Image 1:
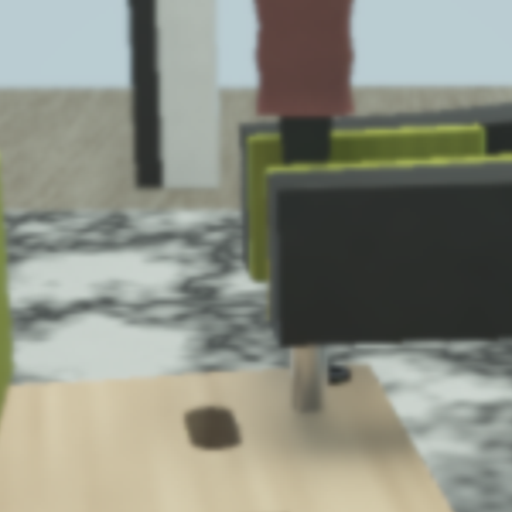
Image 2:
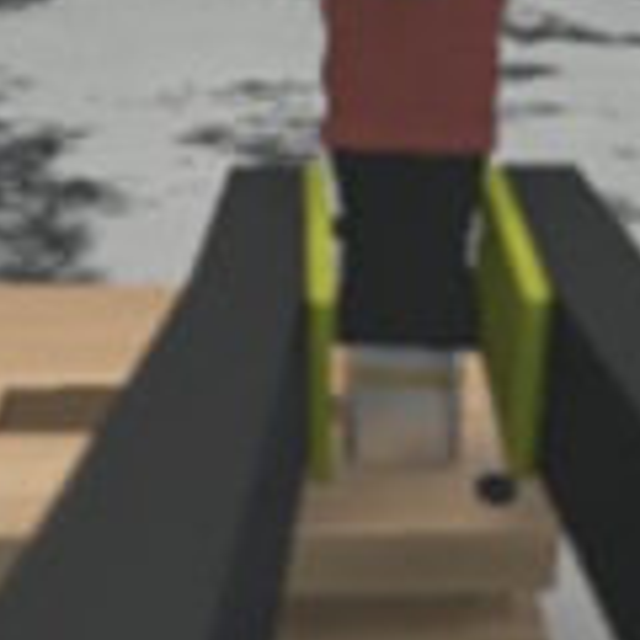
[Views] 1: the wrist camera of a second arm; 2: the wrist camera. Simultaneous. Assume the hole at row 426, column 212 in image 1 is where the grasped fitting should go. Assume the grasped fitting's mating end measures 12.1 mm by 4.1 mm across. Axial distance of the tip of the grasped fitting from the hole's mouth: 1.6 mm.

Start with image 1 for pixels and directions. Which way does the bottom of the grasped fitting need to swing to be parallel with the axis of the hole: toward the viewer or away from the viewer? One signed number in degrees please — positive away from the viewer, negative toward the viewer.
0.0

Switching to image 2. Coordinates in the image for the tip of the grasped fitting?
(400, 454)

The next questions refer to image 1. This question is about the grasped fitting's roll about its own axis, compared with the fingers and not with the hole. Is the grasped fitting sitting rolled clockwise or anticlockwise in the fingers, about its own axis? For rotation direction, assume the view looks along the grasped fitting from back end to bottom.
Clockwise

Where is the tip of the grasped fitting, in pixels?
(308, 395)

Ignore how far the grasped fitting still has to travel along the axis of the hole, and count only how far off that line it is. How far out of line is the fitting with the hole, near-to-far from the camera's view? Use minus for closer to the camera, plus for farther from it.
+5.1 mm

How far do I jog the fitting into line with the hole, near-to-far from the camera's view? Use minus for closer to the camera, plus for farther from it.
-5.1 mm

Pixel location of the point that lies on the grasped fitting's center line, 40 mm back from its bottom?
(304, 50)

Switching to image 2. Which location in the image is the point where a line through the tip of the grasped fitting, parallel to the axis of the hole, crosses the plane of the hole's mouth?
(399, 468)

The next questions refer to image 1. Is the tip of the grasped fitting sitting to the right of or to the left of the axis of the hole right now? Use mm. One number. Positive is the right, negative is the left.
11.1

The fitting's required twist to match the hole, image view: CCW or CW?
CCW

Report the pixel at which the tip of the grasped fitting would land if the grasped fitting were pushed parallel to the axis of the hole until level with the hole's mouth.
(309, 408)

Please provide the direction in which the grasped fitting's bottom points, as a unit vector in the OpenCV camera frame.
[0.02, 0.96, 0.29]

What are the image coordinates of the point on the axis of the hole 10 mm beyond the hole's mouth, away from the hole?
(209, 342)

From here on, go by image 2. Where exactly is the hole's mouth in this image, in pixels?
(358, 407)
